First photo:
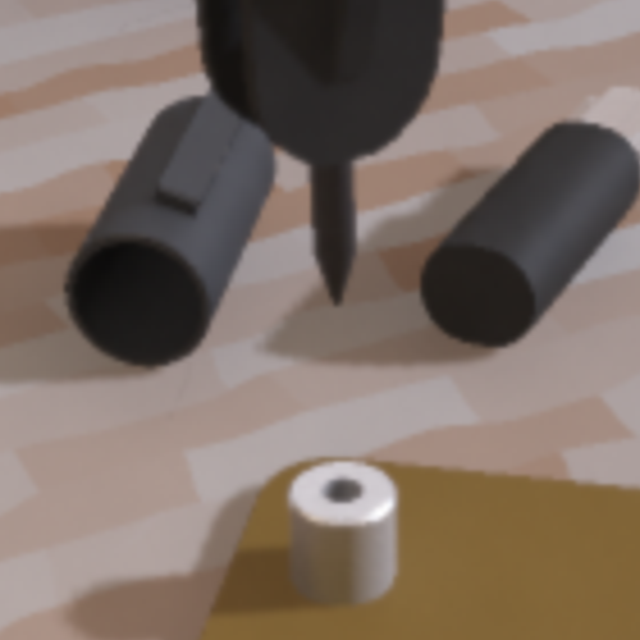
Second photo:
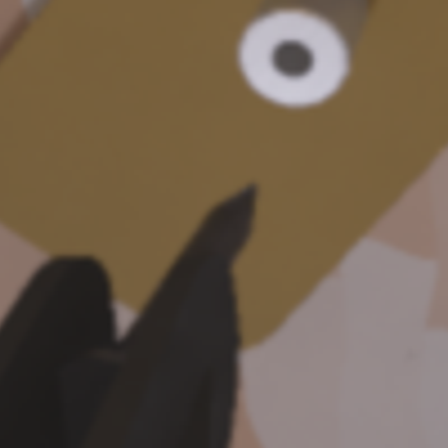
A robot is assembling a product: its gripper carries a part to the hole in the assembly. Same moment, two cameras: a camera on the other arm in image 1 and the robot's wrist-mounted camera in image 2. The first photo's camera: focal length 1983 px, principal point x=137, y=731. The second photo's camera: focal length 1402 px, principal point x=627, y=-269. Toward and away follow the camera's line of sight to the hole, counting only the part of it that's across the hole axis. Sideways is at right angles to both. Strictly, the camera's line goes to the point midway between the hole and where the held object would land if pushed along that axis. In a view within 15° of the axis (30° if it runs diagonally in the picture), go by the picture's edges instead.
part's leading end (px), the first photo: x=337, y=305
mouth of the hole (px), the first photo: x=342, y=490
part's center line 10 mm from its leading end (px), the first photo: x=333, y=218
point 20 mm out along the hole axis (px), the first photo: x=341, y=324
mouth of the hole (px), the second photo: x=292, y=59
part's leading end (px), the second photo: x=254, y=185
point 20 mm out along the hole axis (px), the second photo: x=237, y=173
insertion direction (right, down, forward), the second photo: [0.02, -0.29, 0.96]
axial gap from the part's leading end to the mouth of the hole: 21 mm
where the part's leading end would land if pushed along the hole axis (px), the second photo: x=309, y=63
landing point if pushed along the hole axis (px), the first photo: x=338, y=480
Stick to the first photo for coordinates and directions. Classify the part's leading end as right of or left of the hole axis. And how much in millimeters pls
0 mm
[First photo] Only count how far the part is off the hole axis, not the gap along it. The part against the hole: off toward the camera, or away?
away
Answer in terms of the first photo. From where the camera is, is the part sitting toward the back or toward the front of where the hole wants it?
back
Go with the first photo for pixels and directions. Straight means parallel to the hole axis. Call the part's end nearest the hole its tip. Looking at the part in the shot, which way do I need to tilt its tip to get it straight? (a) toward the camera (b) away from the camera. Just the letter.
a
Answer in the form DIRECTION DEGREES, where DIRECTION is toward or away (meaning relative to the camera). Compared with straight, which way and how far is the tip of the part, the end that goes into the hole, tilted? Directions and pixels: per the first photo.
away 6
